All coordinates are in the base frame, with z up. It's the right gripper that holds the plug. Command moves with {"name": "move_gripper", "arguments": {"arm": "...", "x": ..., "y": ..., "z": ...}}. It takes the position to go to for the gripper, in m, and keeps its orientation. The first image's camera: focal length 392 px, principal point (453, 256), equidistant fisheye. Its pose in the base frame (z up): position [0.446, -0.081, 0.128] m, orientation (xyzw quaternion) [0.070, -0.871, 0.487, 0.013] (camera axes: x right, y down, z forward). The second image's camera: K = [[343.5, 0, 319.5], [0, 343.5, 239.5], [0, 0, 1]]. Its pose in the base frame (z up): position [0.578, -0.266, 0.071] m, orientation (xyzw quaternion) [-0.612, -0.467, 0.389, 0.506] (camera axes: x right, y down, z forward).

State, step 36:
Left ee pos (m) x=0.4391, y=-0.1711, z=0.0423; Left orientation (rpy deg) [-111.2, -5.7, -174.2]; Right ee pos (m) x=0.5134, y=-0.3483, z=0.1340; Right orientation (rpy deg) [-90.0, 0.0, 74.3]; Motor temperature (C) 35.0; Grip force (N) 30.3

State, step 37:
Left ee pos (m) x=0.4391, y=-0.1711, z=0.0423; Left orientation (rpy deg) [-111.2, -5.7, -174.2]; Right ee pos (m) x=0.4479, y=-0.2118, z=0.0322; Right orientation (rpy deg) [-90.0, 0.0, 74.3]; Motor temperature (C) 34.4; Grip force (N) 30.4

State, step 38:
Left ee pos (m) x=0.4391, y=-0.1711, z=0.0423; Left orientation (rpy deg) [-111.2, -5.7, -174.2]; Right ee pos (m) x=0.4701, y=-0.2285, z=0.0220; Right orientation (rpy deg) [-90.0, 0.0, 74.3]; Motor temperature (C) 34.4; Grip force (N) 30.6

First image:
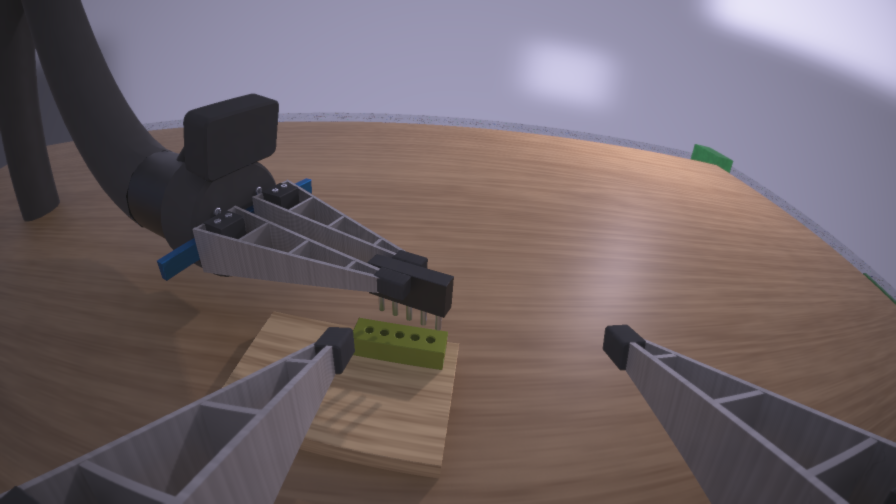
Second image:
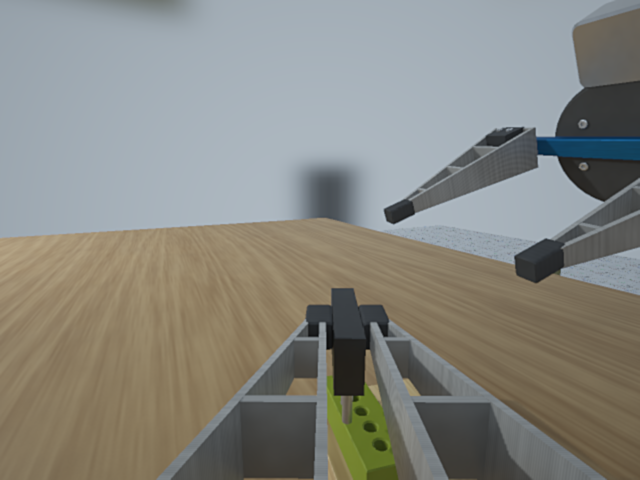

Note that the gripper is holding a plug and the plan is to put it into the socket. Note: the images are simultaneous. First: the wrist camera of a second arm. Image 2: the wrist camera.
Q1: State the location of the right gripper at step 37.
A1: x=0.4479, y=-0.2118, z=0.0322
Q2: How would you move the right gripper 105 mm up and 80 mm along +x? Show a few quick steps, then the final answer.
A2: Now at x=0.4701, y=-0.2285, z=0.0220
Move by x=0.0800, y=0.0000, z=0.1050
x: 0.4701 + 0.0800 = 0.5501
y: -0.2285 + 0.0000 = -0.2285
z: 0.0220 + 0.1050 = 0.1270
Answer: {"name": "move_gripper", "arguments": {"arm": "right", "x": 0.5501, "y": -0.2285, "z": 0.1270}}
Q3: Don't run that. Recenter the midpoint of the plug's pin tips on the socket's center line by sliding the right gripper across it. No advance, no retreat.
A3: {"name": "move_gripper", "arguments": {"arm": "right", "x": 0.4740, "y": -0.2233, "z": 0.0220}}
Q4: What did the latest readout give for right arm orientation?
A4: [-90.0, 0.0, 74.3]
